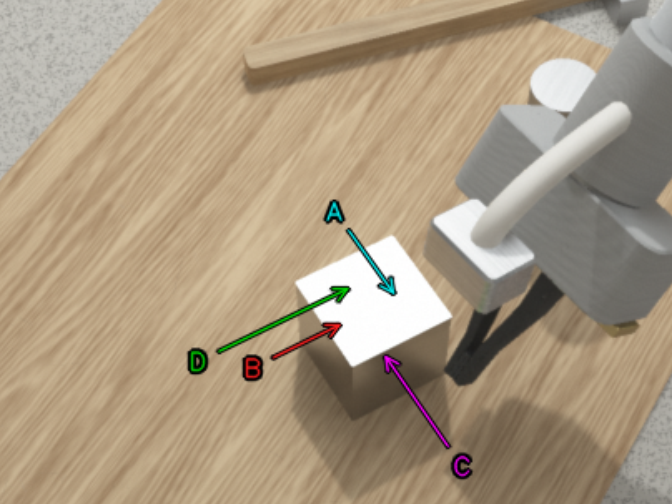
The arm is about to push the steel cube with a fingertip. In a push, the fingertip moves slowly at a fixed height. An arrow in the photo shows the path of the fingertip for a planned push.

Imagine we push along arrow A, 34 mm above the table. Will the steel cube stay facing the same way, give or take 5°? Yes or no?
No
